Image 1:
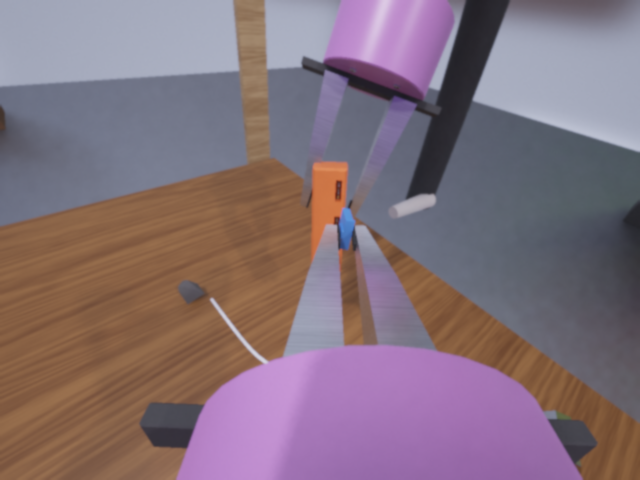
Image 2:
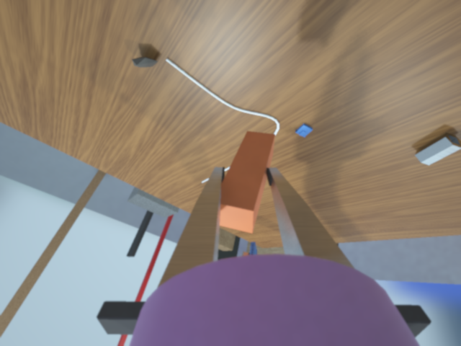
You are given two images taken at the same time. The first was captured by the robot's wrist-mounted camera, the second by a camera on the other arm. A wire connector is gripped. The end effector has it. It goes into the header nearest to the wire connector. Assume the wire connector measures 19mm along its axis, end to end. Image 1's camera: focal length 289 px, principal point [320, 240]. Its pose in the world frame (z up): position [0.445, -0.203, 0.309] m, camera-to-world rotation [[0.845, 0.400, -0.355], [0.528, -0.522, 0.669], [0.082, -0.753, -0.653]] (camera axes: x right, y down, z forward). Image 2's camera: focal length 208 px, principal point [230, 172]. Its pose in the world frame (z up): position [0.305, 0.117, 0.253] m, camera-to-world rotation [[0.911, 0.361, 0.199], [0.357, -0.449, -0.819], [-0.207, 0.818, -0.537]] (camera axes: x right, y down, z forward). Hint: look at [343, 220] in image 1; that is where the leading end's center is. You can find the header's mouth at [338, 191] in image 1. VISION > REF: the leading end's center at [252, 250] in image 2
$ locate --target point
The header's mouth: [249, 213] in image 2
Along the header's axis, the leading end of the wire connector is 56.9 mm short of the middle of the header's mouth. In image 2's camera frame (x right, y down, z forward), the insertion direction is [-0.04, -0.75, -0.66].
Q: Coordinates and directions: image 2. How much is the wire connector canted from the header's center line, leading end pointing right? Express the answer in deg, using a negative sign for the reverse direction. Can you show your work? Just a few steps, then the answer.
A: Leading end at [252, 250]
10 mm back along its center line: [253, 254]
If it were straight, that would be at [252, 255]
The difference has a component of 1.2 px right
At about 1.03 px/mm, that's 1.2 / 1.03 = 1.2 mm
Its tail end leans asin(1.2 / 10) = 7° that way, so its leading end points left
So: -7

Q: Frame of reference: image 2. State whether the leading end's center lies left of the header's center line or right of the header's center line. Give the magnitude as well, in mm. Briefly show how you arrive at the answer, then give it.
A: Leading end at [252, 250], header at [249, 213]
Gap along the axis ≈ 56.9 mm
Pushed straight in, it lands at [254, 212]
Its miss has a component of 4.8 px right
Scale that way ≈ 1.31 px/mm
Offset = 4.8 / 1.31 = 3.7 mm
So: 3.7 mm right

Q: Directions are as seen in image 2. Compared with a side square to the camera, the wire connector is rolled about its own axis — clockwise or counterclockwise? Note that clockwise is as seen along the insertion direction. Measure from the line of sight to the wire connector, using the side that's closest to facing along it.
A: Counterclockwise

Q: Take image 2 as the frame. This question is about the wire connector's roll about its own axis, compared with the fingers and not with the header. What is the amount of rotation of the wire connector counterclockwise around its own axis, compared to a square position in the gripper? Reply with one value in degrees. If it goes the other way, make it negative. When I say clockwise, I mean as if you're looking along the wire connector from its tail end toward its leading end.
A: -8
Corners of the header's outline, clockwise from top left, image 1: [335, 180], [342, 180], [341, 202], [334, 201]
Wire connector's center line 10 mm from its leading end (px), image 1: [345, 228]
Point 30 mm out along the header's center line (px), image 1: [338, 203]
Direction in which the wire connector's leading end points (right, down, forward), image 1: [-0.04, -0.51, 0.86]
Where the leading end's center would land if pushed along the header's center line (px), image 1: [342, 193]
